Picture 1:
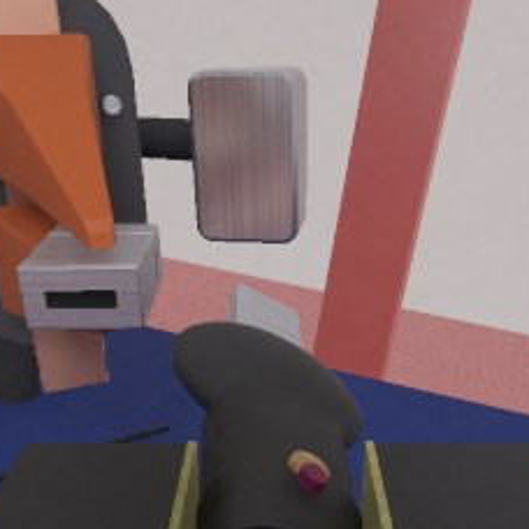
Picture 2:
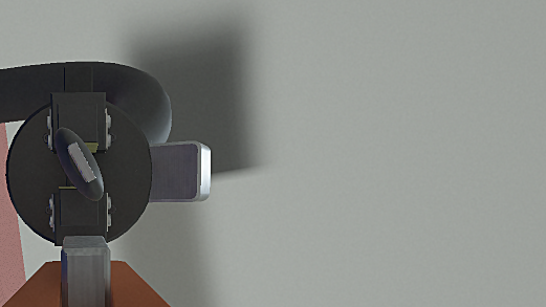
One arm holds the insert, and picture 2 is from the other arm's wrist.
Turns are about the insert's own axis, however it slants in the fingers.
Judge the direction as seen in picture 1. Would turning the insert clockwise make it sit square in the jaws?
no
